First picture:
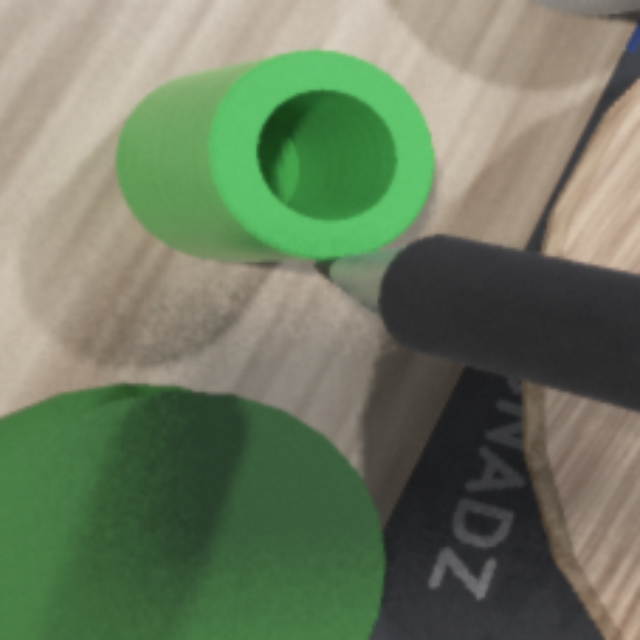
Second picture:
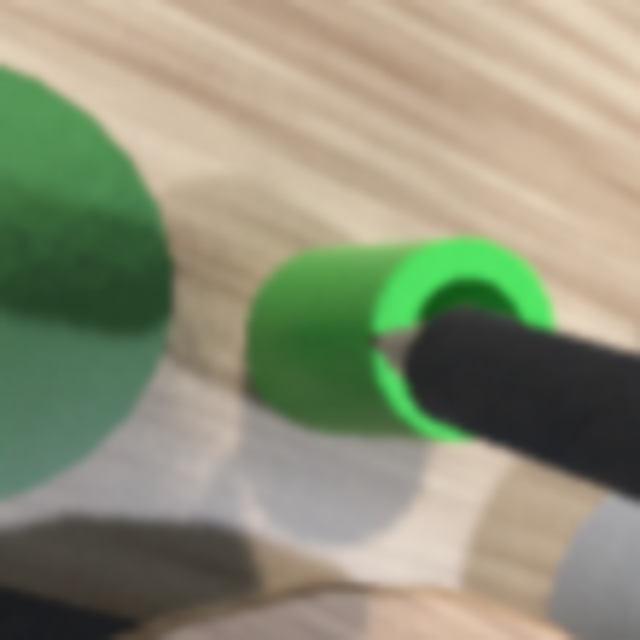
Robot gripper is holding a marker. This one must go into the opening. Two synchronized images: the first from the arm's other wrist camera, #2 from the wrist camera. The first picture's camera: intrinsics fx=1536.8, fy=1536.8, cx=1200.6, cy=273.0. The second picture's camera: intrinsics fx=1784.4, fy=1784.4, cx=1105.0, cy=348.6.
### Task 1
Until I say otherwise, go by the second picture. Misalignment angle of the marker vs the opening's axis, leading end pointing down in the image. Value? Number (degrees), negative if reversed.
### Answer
-8
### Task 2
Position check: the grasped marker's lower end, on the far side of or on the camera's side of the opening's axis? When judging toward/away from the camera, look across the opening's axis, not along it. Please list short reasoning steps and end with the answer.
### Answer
The second picture: leading end at (373, 338), opening at (470, 340)
The first picture: leading end at (319, 265), opening at (329, 155)
Let g be the gap along the axis, d the offset away from the second picture's camera, and s the offset downward in the second picture
s ≈ -0.3 mm
In the second picture it looks -9.9 mm out along the axis: 0.53 g + 0.85 d = -9.9
In the first picture it looks 11.9 mm across the axis (down is positive): -0.96 d + 0.27 s = 11.9
Solving: g = 1.3 mm, d = -12.5 mm
Answer: Camera's side
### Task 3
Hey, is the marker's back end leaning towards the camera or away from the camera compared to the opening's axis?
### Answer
Towards
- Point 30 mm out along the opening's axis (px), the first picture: (458, 141)
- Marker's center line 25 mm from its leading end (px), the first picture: (454, 298)
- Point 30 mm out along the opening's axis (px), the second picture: (633, 339)
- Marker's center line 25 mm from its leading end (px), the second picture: (476, 372)
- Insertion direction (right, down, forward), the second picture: [-0.78, 0.00, 0.62]
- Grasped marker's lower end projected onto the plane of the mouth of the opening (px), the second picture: (367, 338)
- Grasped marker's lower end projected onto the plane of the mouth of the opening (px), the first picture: (314, 265)
